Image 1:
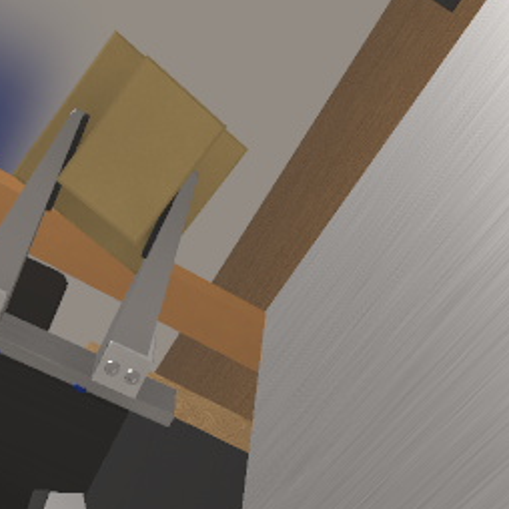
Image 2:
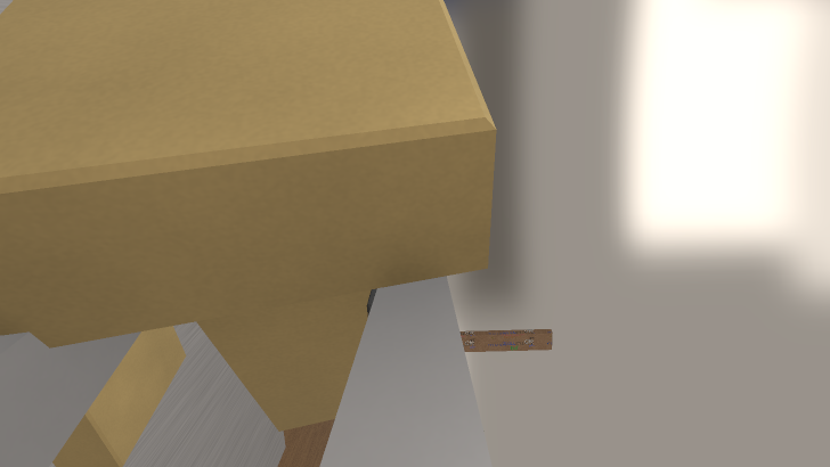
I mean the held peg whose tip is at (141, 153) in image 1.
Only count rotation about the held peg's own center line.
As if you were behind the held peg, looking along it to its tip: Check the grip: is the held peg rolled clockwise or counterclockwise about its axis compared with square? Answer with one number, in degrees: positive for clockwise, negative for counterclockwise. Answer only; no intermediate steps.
-13
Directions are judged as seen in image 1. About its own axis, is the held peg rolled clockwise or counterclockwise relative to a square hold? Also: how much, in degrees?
13° clockwise
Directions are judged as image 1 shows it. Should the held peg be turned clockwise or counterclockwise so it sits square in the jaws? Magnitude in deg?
13° counterclockwise
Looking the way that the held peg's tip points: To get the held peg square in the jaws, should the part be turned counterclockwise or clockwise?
Clockwise
